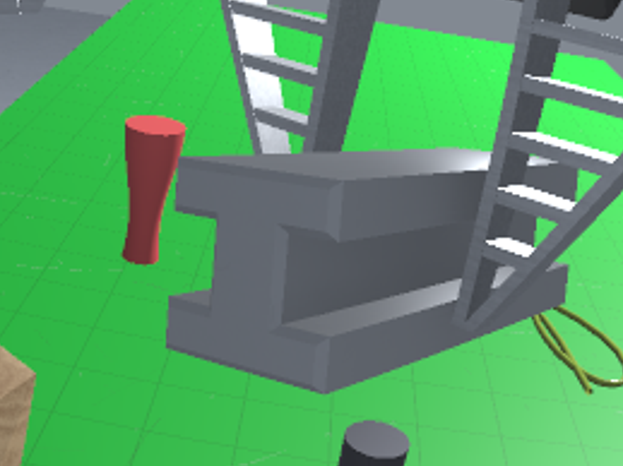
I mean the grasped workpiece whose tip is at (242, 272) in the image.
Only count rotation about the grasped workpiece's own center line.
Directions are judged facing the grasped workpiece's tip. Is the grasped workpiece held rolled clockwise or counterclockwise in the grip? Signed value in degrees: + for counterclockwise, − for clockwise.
+10
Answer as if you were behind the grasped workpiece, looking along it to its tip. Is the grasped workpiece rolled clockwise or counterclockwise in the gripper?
clockwise
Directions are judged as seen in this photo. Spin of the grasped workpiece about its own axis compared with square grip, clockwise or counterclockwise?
counterclockwise
